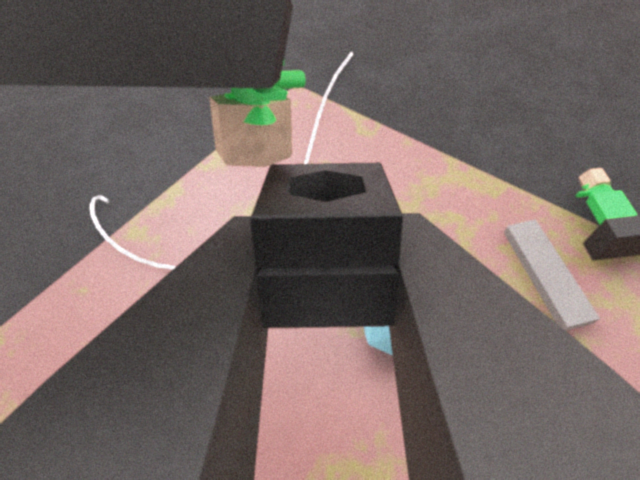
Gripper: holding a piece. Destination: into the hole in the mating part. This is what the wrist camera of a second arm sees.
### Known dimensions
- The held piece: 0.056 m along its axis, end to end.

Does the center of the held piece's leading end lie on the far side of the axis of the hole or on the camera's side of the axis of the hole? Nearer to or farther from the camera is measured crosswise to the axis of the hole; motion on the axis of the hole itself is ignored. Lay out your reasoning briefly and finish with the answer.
Tip at [254, 155], hole at [325, 184]
Gap along the axis ≈ 2.5 mm
Pushed straight in, it lands at [255, 167]
Its miss has a component of 21.0 px away from the camera
Scale that way ≈ 1.72 px/mm
Offset = 21.0 / 1.72 = 12.2 mm
So: far side
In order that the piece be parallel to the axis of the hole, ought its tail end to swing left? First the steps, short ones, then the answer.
Tip at [254, 155]
10 mm back along its center line: [250, 105]
If it were straight, that would be at [249, 105]
The difference has a component of 1.5 px right
At about 5.21 px/mm, that's 1.5 / 5.21 = 0.3 mm
Its tail end leans asin(0.3 / 10) = 2° that way, so its tip points left
So: yes
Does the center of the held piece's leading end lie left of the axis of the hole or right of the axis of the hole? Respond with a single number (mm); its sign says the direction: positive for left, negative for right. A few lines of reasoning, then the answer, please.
Tip at [254, 155], hole at [325, 184]
Gap along the axis ≈ 2.5 mm
Pushed straight in, it lands at [255, 167]
Its miss has a component of 69.0 px left
Scale that way ≈ 5.11 px/mm
Offset = 69.0 / 5.11 = 13.5 mm
So: 13.5
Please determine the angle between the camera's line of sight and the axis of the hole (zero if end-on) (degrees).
69
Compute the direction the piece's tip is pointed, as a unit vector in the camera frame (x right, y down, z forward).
[-0.01, 0.88, 0.47]
